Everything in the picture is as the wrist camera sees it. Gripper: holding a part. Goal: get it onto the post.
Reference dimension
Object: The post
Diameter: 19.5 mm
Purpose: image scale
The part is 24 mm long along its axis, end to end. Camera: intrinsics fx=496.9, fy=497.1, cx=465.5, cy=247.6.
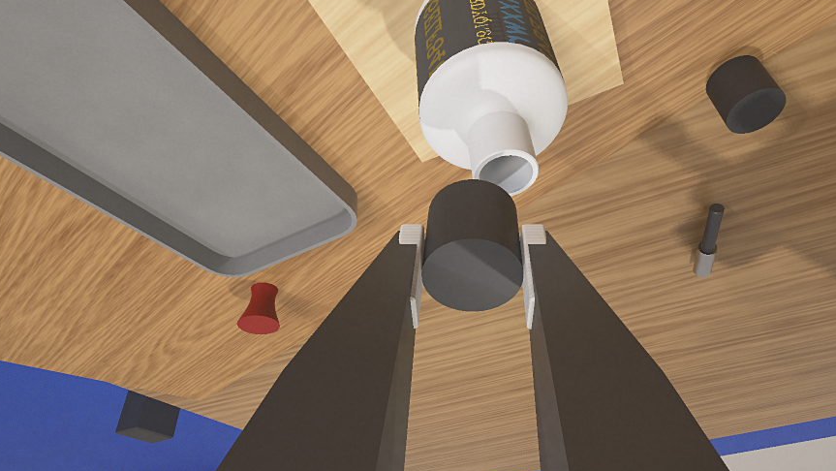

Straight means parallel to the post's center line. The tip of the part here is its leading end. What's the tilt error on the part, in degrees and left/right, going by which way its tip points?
4° right

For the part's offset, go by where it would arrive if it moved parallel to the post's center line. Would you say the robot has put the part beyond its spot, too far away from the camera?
No

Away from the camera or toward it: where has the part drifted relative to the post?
Toward it

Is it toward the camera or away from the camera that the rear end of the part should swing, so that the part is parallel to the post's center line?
Away

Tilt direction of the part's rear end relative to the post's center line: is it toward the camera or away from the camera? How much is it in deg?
Toward, 13°
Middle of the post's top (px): [505, 175]
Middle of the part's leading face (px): [472, 215]
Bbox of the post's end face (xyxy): [472, 150, 538, 198]
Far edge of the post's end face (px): [508, 197]
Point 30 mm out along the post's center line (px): [522, 259]
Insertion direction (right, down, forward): [-0.10, -0.80, 0.59]
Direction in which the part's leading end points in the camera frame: [0.01, -0.66, 0.75]
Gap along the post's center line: 15.9 mm
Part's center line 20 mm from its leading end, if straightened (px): [481, 277]
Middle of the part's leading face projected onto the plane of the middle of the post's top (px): [466, 173]
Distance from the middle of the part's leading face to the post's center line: 11.7 mm
